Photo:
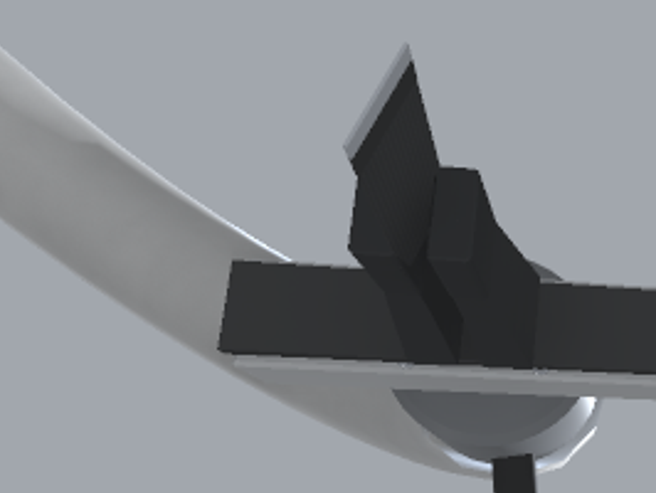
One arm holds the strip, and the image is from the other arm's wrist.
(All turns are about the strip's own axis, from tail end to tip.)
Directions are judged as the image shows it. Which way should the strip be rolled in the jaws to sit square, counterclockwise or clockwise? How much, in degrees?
counterclockwise, 19°
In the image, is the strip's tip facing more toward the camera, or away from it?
toward
